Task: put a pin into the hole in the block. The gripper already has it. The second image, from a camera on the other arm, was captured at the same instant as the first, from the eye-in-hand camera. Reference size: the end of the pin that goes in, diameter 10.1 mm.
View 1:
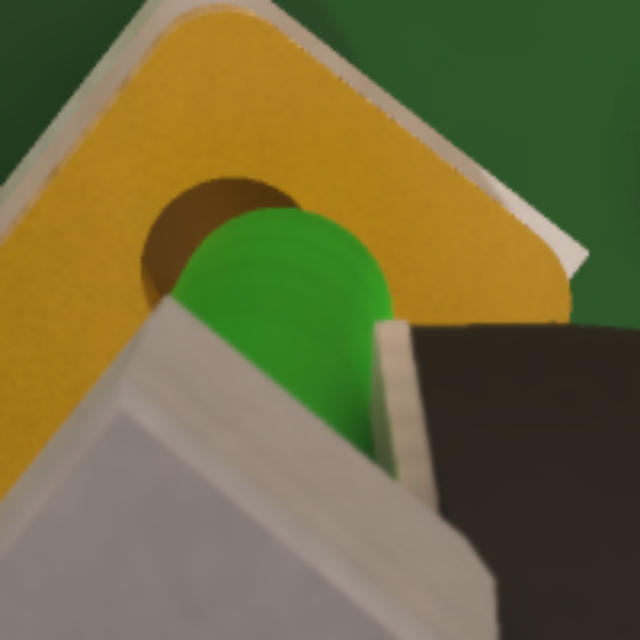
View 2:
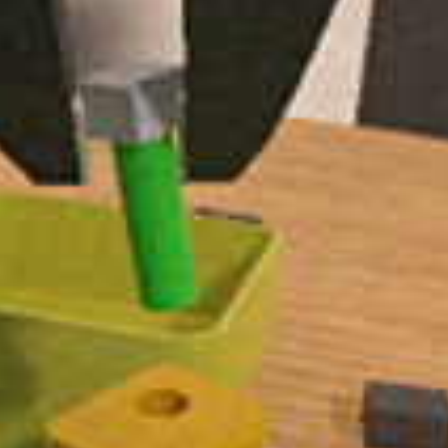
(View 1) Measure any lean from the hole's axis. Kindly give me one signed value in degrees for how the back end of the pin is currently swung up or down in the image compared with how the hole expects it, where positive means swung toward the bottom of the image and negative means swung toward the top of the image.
+3°
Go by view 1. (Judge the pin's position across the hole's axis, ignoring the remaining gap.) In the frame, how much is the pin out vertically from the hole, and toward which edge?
1 mm, toward the top edge
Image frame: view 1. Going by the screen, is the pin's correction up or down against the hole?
The correction is down on the screen.
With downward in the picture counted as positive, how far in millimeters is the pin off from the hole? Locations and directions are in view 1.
-1 mm
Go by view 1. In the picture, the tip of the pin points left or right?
right
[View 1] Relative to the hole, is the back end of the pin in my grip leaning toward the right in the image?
No
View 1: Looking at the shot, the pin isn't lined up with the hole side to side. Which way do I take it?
Left
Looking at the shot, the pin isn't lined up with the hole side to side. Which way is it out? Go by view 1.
Right
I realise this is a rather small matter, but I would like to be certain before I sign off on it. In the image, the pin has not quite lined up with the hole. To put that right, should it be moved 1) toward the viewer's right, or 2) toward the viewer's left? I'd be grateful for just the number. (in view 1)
2
